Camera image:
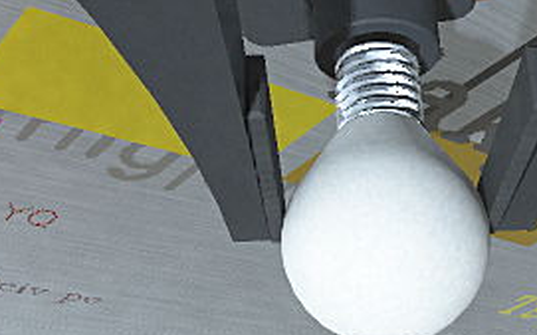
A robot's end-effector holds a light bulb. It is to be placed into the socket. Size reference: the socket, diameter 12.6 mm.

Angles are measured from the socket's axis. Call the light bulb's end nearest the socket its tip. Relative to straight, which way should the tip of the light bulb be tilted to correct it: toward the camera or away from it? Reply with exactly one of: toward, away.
toward
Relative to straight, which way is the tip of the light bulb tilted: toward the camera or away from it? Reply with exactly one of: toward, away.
away
